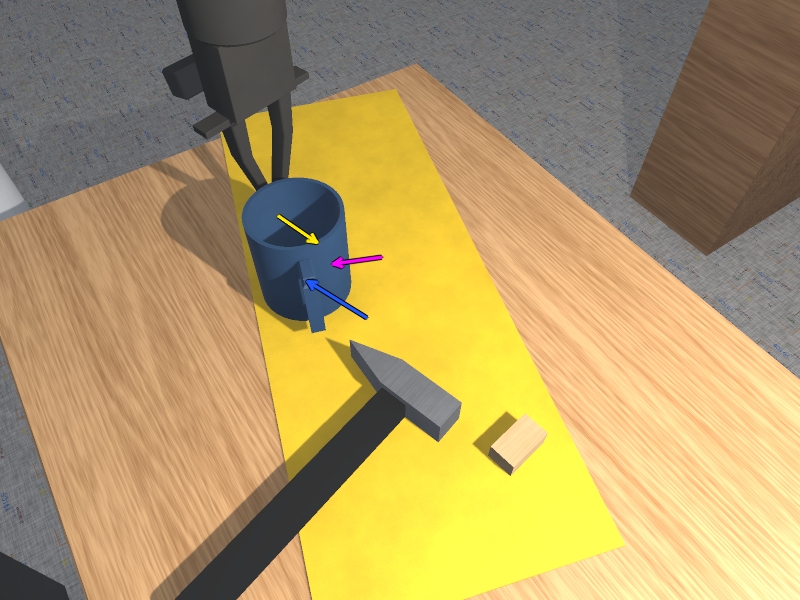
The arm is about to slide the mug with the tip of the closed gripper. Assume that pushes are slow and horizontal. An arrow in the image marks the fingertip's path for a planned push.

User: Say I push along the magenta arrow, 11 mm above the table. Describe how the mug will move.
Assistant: It slides, and turns counterclockwise by about 10° (seen from above).
